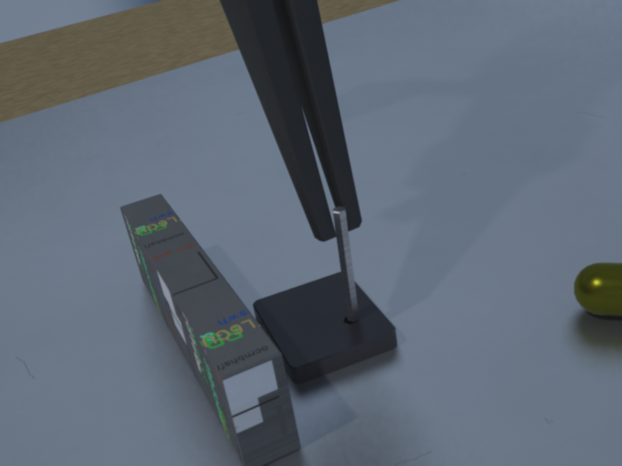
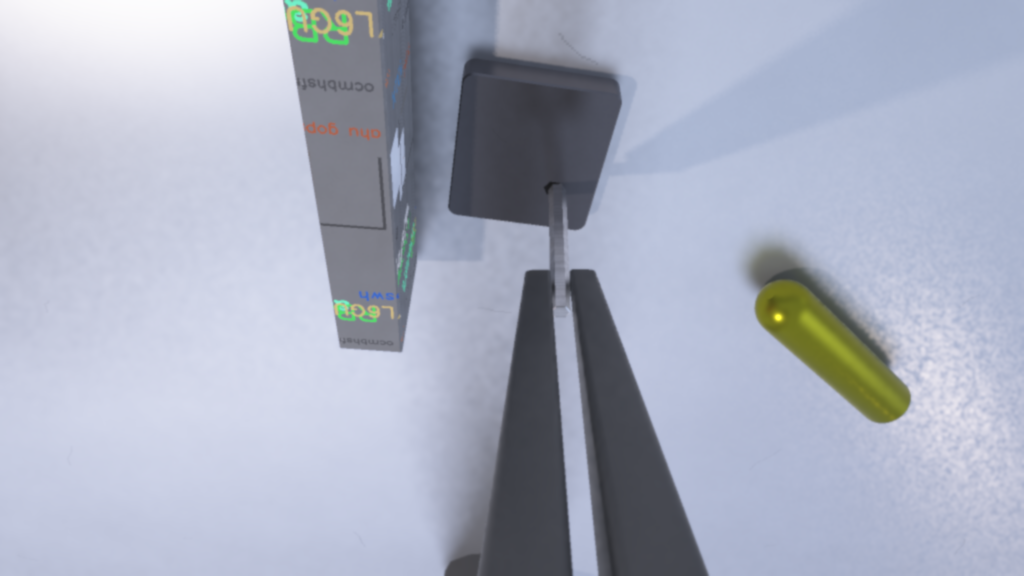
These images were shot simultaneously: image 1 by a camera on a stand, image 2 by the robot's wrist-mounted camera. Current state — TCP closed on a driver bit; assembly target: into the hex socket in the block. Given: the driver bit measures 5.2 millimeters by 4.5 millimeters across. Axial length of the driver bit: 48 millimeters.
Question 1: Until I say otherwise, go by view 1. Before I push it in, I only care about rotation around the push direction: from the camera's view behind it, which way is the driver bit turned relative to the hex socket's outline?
Counterclockwise
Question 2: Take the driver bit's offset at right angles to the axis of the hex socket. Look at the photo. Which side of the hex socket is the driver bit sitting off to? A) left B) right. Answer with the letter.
B
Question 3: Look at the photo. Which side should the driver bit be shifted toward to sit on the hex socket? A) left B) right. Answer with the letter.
A
